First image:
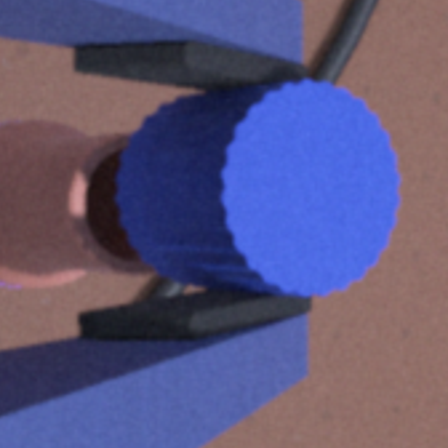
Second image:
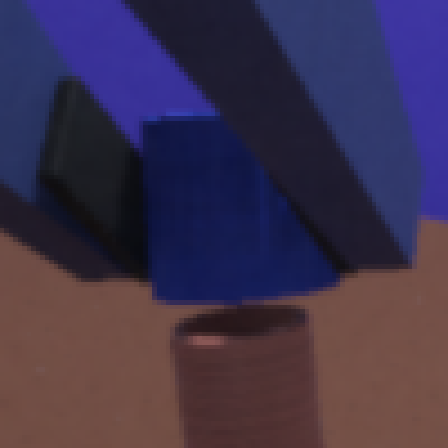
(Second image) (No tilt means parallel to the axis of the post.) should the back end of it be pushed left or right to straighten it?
left
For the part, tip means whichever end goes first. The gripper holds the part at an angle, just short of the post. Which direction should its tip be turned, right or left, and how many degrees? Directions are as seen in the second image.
Right, 1.8 degrees
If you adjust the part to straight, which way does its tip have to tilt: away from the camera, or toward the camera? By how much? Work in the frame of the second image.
Away from the camera, 4.5 degrees
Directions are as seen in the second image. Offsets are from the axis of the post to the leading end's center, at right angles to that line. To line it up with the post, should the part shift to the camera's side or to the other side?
the camera's side
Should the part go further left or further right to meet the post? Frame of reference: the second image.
left
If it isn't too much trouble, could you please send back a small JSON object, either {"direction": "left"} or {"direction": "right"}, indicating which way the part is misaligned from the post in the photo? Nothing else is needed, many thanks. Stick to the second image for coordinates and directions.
{"direction": "right"}
